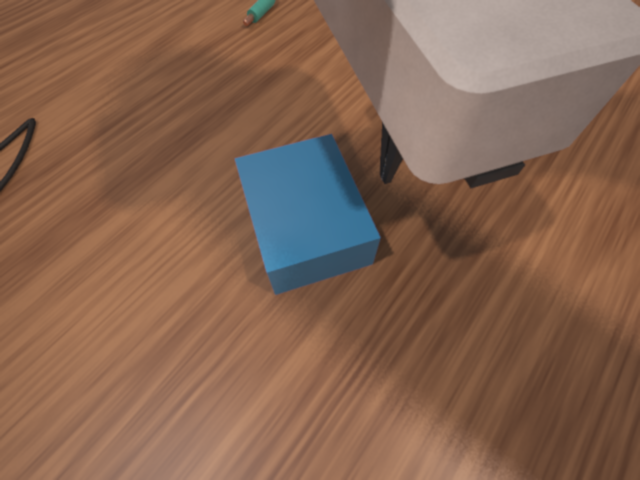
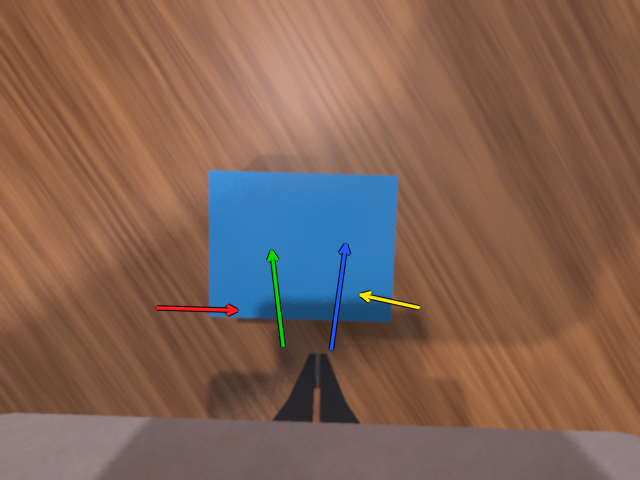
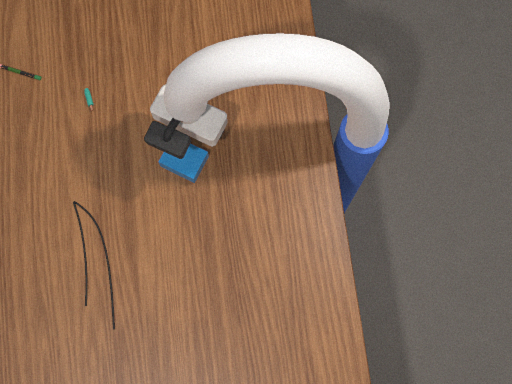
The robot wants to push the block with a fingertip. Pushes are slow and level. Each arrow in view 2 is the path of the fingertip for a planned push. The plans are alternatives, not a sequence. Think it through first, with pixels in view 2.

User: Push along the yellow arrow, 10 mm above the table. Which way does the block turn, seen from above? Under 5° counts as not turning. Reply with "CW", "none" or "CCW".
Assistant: Center of mass: [303, 243]
Path: [418, 307] to [361, 295]
Looking along the push, its line passes 18 mm left of the center of mass.
Pushing on the left turns it clockwise.
Answer: CW

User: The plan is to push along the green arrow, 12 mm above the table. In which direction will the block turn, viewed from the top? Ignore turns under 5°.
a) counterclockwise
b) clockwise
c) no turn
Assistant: Center of mass: [303, 243]
Path: [283, 345] to [271, 251]
Looking along the push, its line passes 15 mm left of the center of mass.
Pushing on the left turns it clockwise.
Answer: b
